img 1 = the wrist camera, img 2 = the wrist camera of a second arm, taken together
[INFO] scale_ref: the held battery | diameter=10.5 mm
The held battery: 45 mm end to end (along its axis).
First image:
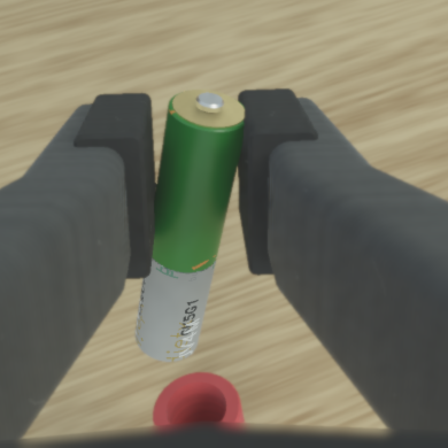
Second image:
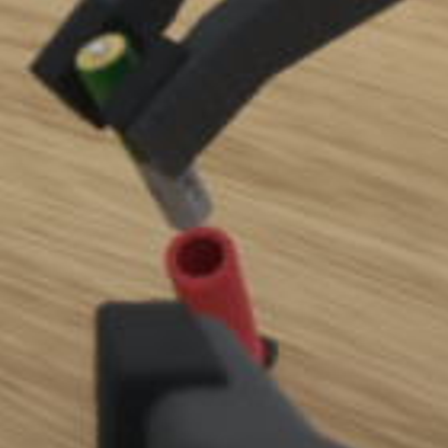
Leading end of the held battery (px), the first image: (166, 337)
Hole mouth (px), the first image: (196, 407)
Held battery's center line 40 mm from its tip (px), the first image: (204, 133)
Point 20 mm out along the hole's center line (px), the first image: (176, 333)
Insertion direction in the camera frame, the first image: [0.17, 0.82, 0.55]
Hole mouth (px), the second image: (199, 255)
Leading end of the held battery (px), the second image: (190, 213)
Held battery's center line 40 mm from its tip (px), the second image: (109, 67)
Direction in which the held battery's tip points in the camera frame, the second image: [0.46, 0.56, 0.68]
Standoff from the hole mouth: 19.4 mm
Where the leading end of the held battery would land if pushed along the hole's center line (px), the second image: (205, 260)
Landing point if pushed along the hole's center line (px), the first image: (186, 409)
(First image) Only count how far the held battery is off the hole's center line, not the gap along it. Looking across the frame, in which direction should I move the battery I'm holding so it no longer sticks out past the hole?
To the right.
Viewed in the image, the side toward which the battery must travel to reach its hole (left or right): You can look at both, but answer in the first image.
Right
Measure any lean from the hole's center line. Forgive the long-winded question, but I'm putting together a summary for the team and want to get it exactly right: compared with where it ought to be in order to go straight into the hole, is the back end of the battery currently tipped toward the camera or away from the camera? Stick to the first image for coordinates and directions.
Toward
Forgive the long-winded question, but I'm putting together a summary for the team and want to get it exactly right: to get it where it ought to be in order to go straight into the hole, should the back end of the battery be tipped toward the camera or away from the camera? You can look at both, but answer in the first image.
Away
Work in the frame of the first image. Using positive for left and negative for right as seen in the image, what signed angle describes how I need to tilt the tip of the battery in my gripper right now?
-17.4°
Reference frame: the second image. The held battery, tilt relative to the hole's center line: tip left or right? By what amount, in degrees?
Right, 8.2°
